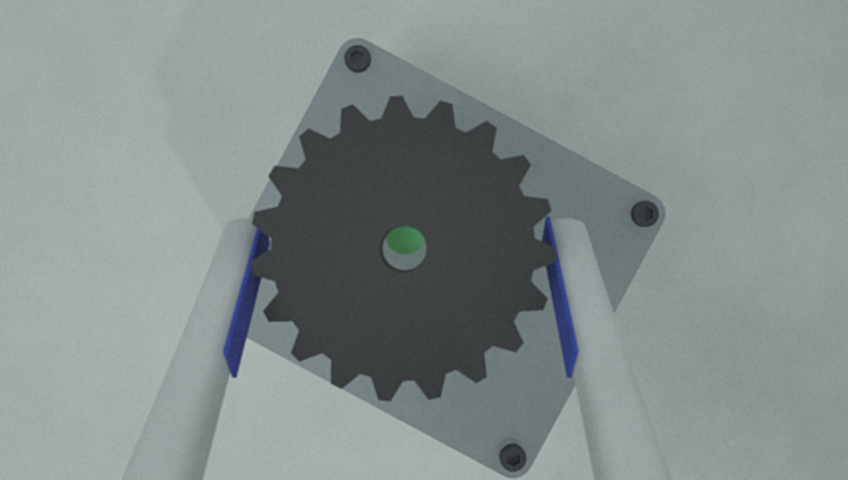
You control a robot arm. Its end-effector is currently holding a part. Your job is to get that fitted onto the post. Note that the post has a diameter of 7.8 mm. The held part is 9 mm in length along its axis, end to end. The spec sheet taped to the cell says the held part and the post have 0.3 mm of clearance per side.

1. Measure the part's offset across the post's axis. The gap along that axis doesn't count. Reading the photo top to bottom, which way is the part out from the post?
Toward the bottom
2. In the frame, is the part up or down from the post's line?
It's down from the line in the frame.
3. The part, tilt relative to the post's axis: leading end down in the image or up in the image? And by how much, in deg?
0°
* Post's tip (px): x=404, y=235
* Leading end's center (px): x=404, y=248
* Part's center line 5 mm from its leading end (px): x=403, y=248
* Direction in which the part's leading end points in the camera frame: [0.00, -0.01, 1.00]
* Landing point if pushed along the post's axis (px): x=405, y=247
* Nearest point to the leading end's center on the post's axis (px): x=404, y=235
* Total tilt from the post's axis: 0°
